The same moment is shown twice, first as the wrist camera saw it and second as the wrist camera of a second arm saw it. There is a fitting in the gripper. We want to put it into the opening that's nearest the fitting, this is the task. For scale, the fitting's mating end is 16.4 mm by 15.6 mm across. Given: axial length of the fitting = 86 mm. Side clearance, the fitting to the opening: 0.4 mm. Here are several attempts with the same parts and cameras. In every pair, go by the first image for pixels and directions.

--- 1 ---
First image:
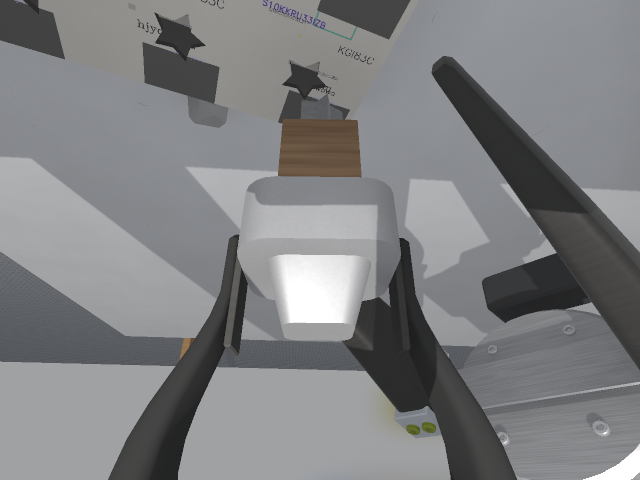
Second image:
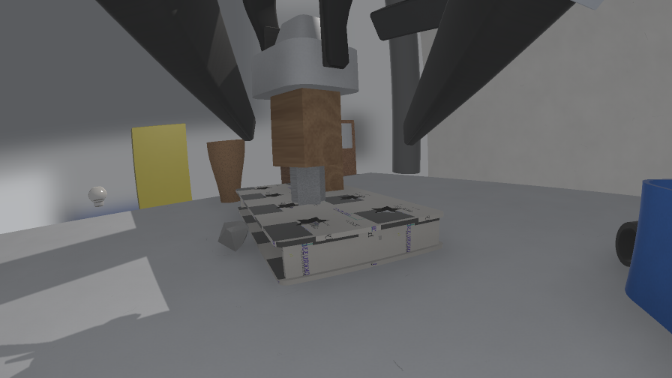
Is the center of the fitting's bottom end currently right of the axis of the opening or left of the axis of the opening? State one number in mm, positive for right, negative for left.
6.4
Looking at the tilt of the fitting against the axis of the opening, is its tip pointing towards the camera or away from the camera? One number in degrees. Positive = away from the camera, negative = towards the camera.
1
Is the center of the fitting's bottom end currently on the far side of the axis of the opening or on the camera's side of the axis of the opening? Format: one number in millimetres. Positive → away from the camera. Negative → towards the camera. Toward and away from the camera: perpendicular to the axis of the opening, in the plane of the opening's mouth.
5.2
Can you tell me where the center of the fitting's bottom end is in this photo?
(320, 111)
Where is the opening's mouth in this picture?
(304, 79)
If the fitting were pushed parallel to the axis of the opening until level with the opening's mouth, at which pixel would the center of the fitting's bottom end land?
(320, 91)

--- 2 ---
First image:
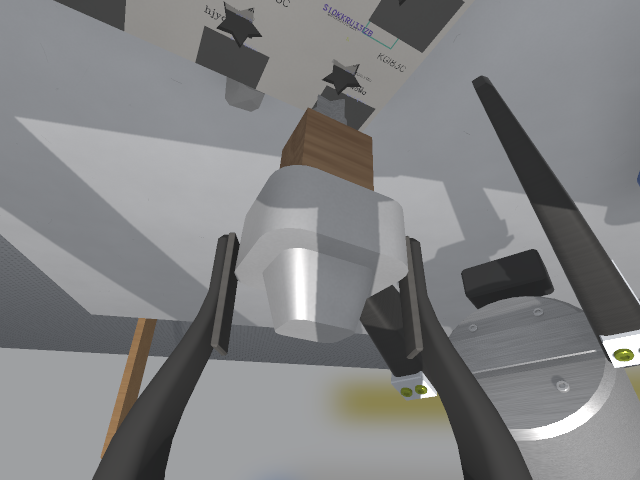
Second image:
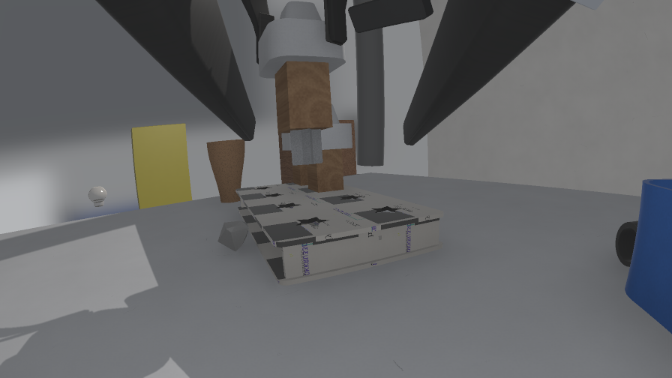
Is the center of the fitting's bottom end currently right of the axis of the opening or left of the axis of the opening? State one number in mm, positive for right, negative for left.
-6.2
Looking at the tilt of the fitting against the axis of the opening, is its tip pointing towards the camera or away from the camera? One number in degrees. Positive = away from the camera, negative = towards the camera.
2
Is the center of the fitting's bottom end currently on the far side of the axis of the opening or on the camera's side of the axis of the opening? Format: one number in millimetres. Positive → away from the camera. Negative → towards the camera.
-6.1
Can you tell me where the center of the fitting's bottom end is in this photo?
(328, 111)
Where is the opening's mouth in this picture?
(342, 77)
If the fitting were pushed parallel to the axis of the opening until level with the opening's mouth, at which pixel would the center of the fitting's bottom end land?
(328, 65)

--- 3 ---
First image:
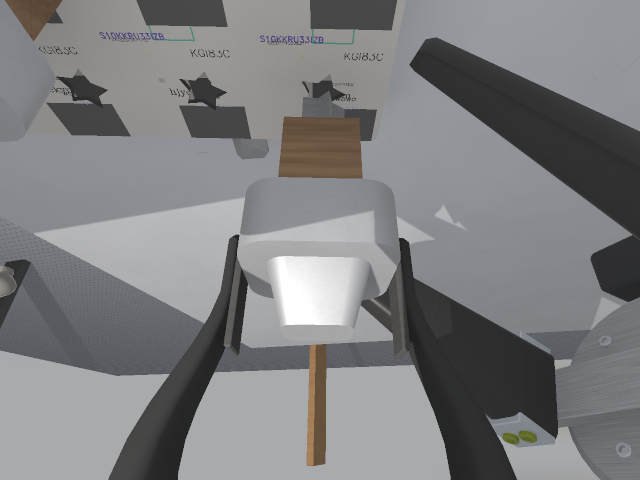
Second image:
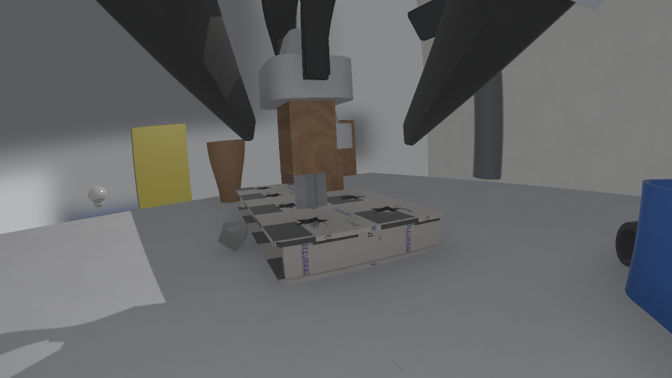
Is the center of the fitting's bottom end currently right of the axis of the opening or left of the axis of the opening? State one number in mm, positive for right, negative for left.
0.0
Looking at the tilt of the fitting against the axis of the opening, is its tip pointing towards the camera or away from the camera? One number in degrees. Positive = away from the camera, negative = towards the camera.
0
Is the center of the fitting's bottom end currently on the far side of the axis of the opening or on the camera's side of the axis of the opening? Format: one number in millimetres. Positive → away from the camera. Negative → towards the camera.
0.0
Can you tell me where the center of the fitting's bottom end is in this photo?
(321, 107)
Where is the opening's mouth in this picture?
(322, 94)
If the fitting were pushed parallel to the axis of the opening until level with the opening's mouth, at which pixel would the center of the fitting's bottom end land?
(322, 94)
